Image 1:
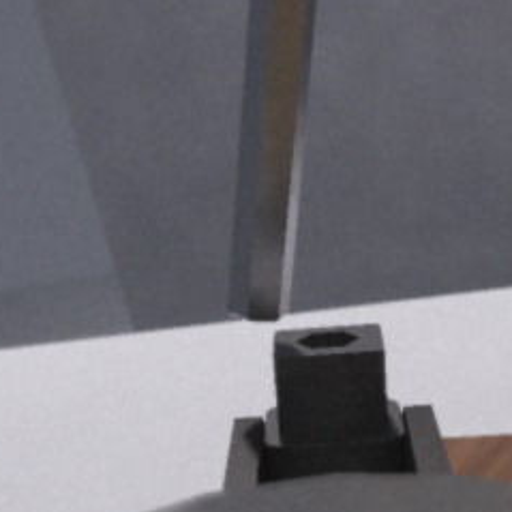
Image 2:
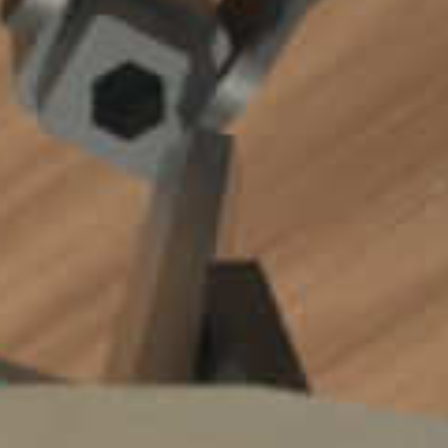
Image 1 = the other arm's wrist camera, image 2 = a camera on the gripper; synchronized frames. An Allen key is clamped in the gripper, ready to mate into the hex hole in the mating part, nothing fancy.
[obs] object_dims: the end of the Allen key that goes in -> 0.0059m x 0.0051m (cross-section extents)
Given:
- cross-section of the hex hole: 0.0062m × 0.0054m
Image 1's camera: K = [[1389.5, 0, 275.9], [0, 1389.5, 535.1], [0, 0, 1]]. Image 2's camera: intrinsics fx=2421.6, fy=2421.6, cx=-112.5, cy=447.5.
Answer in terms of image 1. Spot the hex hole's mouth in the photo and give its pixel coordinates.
[327, 339]
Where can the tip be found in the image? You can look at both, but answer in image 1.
[257, 316]
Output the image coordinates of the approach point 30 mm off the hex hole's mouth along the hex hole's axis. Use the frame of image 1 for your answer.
[305, 1]
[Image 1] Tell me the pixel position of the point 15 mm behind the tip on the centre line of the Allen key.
[270, 153]
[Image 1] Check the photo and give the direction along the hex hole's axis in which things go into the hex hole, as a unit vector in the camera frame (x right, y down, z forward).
[0.08, 0.91, 0.40]
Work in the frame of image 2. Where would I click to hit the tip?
[204, 162]
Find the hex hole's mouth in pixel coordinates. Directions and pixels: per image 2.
[128, 101]
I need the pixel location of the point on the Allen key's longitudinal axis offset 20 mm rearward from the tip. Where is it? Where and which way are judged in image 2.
[187, 241]
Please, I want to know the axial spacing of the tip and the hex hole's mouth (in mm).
2.6
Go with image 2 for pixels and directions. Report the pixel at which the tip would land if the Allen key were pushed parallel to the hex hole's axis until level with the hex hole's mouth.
[200, 151]
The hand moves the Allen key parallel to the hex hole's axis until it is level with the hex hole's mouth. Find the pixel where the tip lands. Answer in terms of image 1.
[260, 342]
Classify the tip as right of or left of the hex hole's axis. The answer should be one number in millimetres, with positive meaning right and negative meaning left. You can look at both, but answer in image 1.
-6.4
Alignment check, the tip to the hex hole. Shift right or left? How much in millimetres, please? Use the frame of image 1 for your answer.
6.4 mm right
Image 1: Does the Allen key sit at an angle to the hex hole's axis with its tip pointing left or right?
left
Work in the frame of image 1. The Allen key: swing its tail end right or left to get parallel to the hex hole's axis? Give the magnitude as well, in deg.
9° left
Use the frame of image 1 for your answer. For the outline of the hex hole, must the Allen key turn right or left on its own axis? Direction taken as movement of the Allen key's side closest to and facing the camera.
left
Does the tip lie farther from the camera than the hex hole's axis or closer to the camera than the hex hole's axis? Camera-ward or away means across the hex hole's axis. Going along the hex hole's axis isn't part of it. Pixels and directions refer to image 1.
farther
